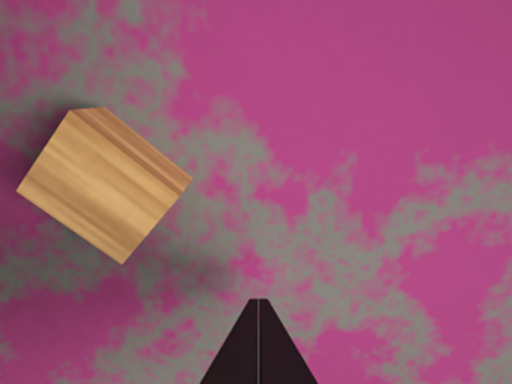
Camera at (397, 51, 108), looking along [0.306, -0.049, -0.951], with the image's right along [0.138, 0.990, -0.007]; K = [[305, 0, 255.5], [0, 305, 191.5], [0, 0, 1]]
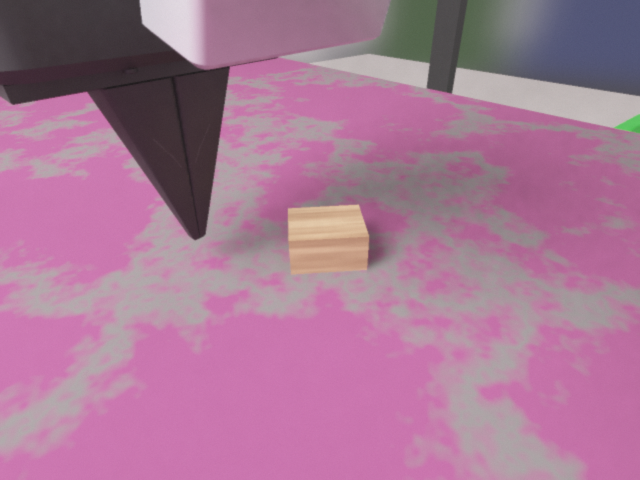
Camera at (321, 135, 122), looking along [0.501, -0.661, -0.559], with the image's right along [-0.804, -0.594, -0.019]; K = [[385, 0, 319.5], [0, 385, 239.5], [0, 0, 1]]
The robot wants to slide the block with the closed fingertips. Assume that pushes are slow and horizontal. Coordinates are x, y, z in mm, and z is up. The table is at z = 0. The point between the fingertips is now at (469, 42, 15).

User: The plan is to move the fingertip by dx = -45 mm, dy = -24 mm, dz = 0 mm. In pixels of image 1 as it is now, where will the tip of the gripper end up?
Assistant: (165, 196)

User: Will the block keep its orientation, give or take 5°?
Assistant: No.

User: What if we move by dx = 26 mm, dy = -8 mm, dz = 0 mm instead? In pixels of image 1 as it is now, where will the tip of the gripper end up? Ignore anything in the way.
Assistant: (246, 359)

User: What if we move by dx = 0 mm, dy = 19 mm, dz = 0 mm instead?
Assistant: (309, 297)

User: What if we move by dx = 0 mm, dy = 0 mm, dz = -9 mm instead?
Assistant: (258, 288)

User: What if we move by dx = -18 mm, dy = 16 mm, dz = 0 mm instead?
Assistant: (297, 255)

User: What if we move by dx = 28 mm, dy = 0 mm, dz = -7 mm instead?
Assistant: (267, 347)
